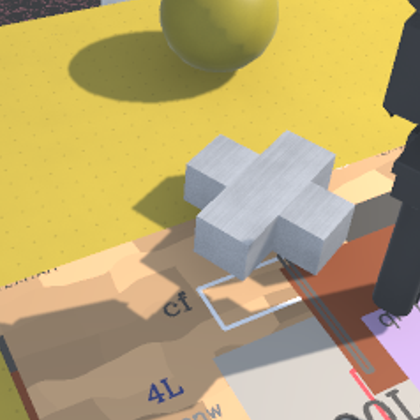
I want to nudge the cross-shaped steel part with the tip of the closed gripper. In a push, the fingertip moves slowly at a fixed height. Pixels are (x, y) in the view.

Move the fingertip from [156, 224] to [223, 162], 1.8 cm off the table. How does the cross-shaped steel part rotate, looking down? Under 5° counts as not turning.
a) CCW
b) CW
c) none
b
